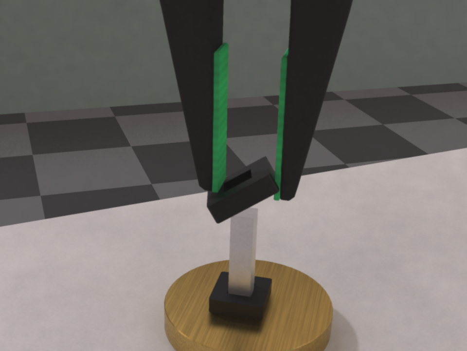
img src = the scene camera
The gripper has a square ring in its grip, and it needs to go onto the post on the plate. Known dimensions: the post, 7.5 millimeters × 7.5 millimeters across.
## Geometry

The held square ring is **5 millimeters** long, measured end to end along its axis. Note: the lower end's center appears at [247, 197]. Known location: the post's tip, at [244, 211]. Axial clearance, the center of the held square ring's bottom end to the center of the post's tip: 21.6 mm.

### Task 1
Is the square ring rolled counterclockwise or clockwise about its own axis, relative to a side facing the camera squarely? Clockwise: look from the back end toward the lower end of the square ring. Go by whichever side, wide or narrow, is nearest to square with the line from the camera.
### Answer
Clockwise
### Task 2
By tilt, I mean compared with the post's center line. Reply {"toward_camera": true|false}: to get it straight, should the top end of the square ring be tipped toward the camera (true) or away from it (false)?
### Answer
{"toward_camera": true}
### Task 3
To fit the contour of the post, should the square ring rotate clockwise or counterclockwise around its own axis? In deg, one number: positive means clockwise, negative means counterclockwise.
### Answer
15
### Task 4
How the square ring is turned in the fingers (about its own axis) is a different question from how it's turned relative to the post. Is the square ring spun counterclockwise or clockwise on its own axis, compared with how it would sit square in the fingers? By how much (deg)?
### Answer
16° counterclockwise
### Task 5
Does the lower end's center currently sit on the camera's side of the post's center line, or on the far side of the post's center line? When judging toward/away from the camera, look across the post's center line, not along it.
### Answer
Camera's side
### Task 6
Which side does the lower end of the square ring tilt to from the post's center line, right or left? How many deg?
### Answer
31° right
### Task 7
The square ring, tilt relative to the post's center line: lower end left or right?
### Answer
Right
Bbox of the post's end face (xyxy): [230, 205, 258, 218]
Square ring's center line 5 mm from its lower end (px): [238, 181]
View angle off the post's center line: 64°
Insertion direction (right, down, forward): [-0.03, 0.92, 0.40]
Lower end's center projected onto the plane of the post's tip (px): [244, 267]
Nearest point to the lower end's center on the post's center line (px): [247, 150]
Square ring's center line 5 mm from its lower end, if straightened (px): [247, 180]
